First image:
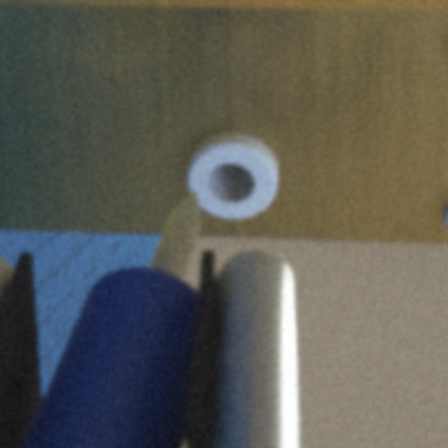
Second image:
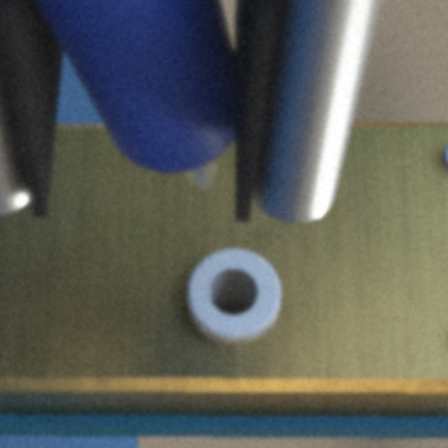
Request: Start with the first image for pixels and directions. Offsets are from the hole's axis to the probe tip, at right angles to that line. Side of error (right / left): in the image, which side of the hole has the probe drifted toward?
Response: Left
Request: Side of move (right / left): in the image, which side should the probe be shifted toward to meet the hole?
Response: Right
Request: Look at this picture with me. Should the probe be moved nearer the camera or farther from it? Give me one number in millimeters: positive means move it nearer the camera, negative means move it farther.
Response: -6.7 mm
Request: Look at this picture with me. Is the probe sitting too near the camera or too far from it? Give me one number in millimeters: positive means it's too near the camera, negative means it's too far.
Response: +6.7 mm
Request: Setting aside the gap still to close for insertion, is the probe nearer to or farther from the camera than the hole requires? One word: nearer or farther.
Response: nearer
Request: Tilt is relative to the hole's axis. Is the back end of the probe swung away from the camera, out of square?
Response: Yes
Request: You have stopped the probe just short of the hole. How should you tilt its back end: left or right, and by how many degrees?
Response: Right, 6°
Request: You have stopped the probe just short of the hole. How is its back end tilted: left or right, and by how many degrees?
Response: Left, 6°
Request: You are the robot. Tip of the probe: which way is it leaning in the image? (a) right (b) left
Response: a
